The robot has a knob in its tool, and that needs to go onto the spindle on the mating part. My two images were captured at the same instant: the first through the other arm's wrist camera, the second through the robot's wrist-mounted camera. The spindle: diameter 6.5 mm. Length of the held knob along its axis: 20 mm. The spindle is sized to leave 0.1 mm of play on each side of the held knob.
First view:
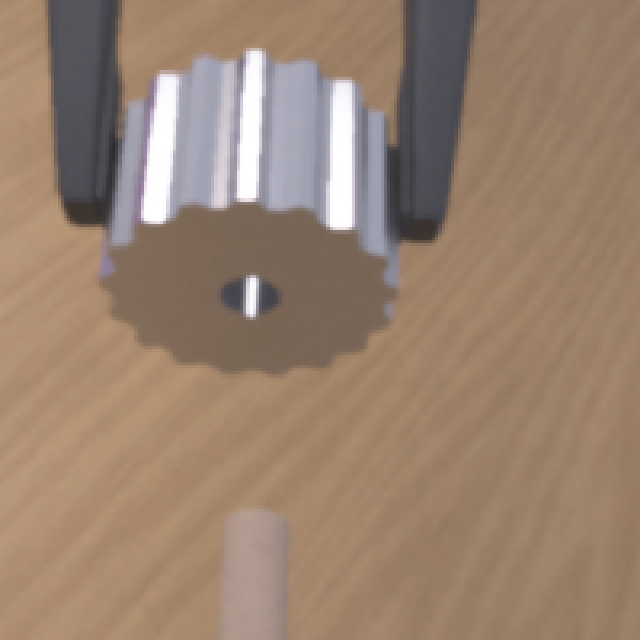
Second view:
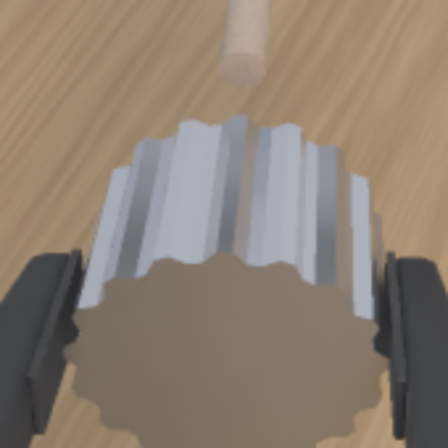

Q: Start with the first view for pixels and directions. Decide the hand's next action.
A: Swing the knob's back end 3 degrees away from the camera, pivoting on its leading end. Move the knob 1.8 mm right. Then push it straight on.
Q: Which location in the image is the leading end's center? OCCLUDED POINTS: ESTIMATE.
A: (250, 296)
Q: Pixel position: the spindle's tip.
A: (256, 525)
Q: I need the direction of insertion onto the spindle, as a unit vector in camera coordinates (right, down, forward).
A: [0.00, 0.84, -0.54]
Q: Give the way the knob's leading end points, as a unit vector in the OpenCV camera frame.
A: [-0.01, 0.87, -0.49]
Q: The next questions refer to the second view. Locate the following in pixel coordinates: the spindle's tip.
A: (242, 70)
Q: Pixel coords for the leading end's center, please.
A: (241, 225)
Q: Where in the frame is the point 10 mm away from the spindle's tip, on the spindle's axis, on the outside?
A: (236, 118)
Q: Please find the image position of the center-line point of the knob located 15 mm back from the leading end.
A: (230, 327)
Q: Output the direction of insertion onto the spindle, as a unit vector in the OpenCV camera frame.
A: [0.01, -0.58, 0.81]
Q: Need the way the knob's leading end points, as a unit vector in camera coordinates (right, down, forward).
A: [0.02, -0.54, 0.84]
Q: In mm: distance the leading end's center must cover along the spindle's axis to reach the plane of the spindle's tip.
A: 28.6 mm
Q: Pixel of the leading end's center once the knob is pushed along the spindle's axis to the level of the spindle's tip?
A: (255, 69)
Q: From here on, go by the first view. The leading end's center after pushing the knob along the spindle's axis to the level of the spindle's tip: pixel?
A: (237, 523)
